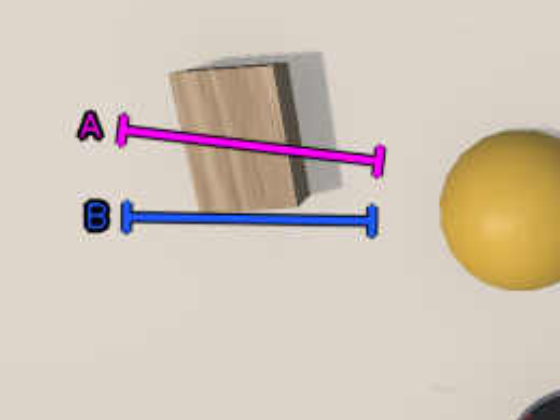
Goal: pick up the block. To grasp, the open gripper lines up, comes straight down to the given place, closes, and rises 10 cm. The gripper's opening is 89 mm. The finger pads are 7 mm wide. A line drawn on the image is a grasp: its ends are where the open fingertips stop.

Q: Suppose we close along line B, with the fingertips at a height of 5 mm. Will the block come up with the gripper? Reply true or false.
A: false
